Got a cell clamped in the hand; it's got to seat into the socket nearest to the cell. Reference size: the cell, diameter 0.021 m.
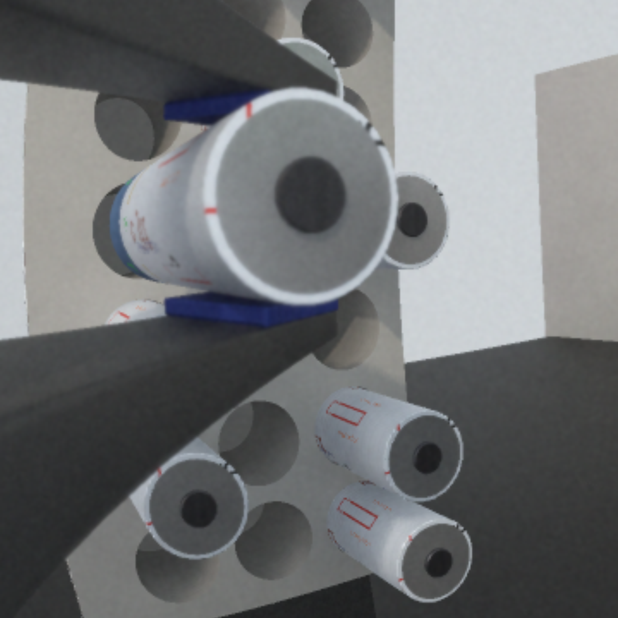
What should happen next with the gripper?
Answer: It's lined up and straight, so slide it straight in.
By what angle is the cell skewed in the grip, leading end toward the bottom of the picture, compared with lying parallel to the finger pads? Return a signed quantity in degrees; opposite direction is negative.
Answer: 3
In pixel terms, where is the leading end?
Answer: (162, 224)
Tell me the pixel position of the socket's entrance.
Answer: (137, 230)
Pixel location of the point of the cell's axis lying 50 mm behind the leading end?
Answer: (243, 208)
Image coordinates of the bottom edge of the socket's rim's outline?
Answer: (136, 278)
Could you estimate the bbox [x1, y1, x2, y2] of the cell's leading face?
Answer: [109, 168, 214, 281]
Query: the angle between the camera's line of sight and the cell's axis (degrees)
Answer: 12°
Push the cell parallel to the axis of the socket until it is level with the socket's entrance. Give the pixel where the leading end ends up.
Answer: (138, 230)
